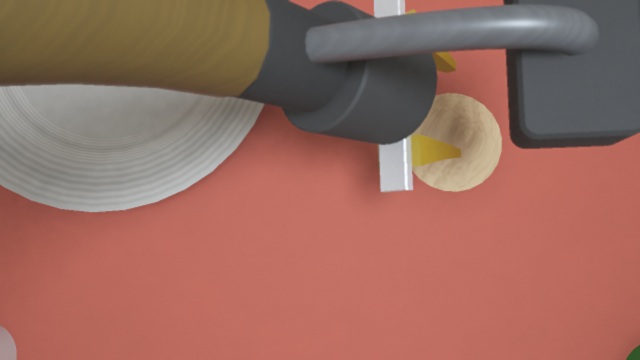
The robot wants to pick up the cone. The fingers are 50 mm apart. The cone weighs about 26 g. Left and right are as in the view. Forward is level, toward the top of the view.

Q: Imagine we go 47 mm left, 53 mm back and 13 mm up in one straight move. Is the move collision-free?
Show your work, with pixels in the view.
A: Path of the gripper's tip: (454, 110) to (384, 193)
Height above the table: 41 mm to 55 mm
Nothing is in the way.
Answer: Yes
